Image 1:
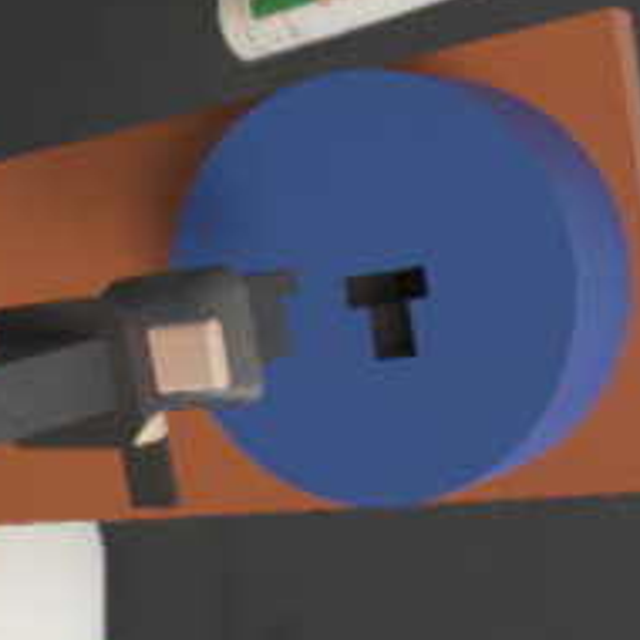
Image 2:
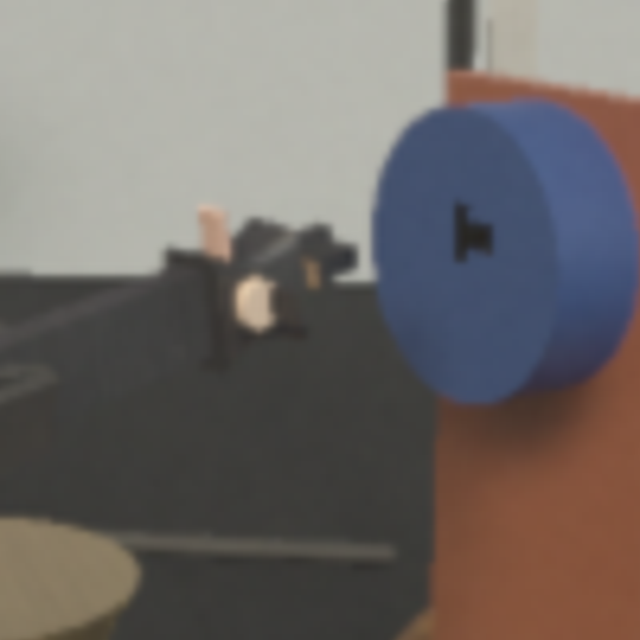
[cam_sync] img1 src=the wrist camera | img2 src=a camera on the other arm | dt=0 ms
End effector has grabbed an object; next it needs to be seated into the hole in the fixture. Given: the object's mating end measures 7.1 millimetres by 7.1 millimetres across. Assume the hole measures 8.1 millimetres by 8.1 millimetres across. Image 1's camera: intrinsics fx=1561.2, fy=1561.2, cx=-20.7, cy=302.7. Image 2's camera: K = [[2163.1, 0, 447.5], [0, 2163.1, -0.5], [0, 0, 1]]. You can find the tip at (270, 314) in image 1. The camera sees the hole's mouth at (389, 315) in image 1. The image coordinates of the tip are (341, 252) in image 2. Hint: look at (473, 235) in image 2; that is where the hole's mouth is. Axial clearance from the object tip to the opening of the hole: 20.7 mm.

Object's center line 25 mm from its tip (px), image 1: (47, 379)
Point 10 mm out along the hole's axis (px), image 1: (338, 323)
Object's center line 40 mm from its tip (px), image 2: (86, 353)
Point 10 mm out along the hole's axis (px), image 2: (414, 243)
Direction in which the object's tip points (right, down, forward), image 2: [0.71, -0.22, 0.67]
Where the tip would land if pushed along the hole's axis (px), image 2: (465, 236)
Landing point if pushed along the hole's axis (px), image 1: (383, 298)
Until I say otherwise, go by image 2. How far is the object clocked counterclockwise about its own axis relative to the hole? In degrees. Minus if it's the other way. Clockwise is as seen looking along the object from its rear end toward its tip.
-2
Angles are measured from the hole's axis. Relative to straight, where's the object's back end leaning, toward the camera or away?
It's leaning toward the camera.
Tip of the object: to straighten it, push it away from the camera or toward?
Toward
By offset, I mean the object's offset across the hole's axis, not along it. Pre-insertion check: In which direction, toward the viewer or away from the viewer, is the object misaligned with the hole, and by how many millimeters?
Away from the viewer, 1.6 mm
